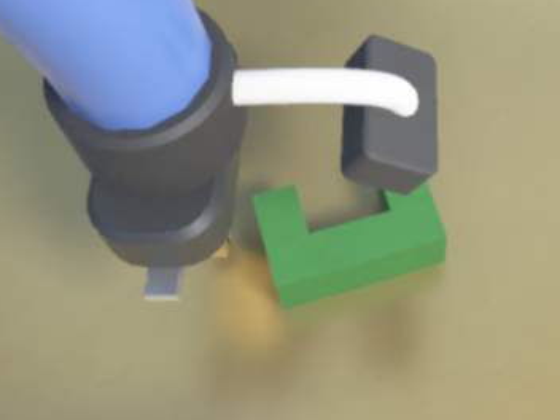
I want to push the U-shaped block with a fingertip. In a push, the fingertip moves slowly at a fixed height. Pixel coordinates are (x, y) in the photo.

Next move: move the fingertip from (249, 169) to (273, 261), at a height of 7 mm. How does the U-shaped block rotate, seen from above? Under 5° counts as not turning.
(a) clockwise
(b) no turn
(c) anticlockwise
c
